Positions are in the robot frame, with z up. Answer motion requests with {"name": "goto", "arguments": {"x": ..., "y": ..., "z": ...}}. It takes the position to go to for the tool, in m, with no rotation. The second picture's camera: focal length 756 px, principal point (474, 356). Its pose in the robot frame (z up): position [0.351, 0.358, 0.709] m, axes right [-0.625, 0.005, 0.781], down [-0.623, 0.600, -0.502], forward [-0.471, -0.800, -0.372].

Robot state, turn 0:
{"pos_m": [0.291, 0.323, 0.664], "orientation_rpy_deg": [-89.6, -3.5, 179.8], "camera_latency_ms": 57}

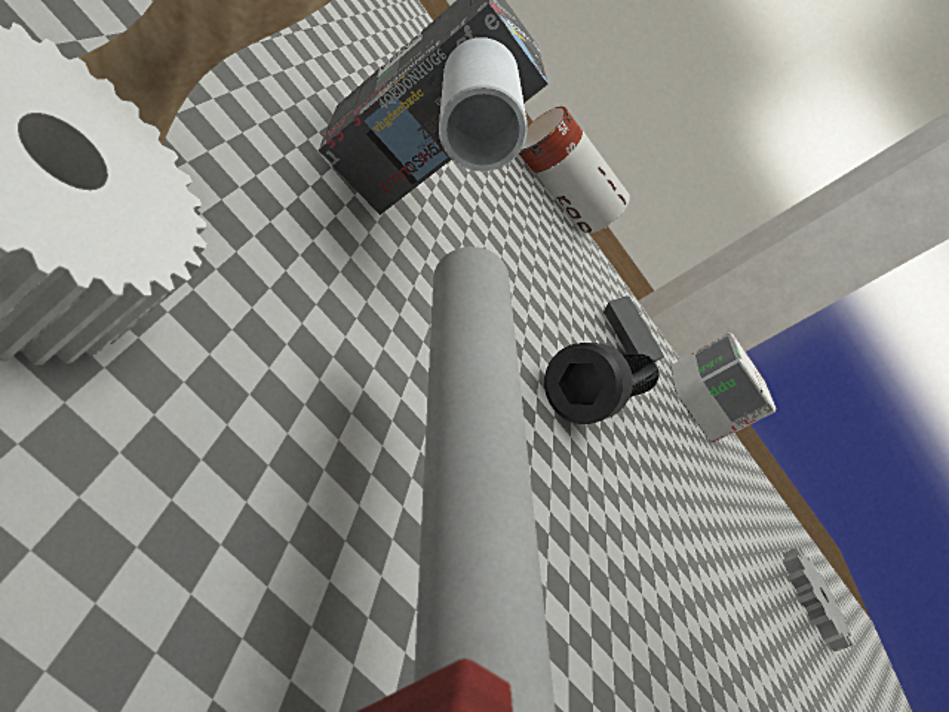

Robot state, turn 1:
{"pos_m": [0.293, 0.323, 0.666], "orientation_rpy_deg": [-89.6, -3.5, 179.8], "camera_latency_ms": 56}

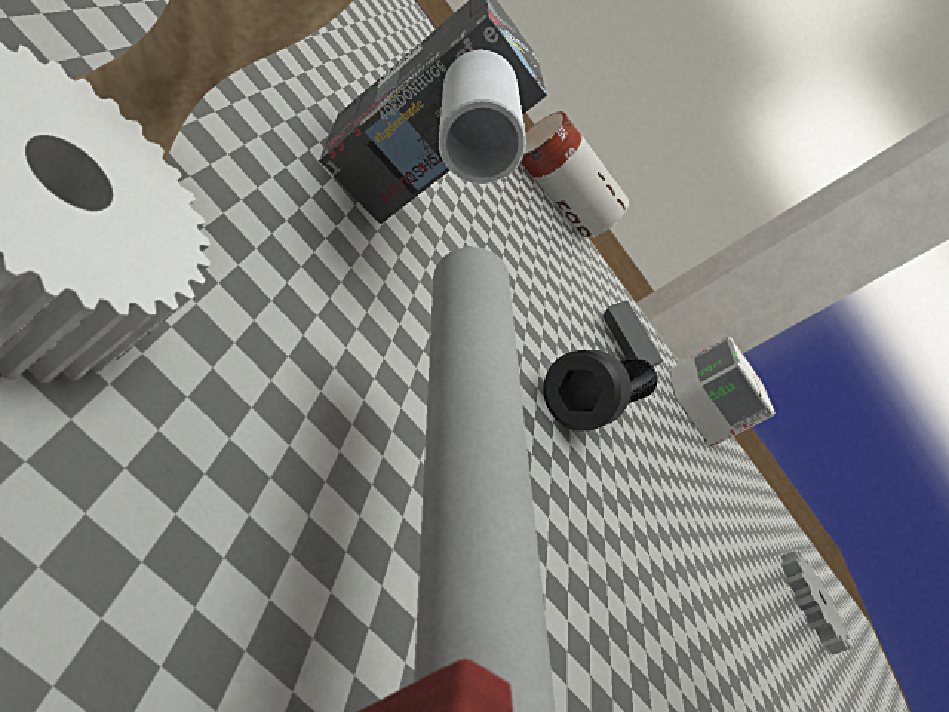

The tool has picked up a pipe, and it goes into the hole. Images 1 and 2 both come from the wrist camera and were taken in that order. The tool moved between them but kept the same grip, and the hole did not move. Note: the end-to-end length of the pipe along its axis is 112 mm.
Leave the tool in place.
{"name": "goto", "arguments": {"x": 0.293, "y": 0.323, "z": 0.666}}

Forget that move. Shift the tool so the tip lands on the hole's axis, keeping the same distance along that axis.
{"name": "goto", "arguments": {"x": 0.303, "y": 0.323, "z": 0.677}}
